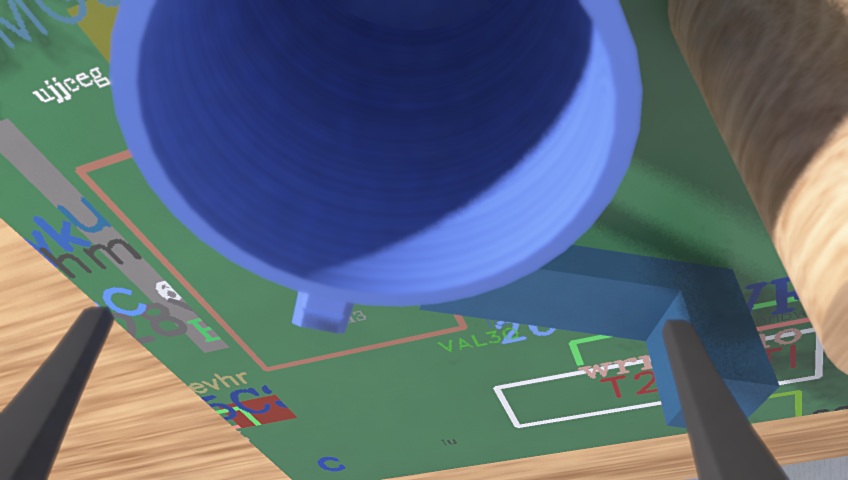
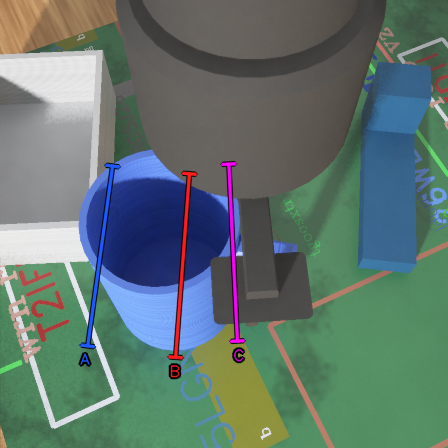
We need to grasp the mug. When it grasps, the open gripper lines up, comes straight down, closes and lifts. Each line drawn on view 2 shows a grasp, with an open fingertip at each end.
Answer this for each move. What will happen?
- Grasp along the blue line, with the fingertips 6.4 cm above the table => It slips out as the fingers close.
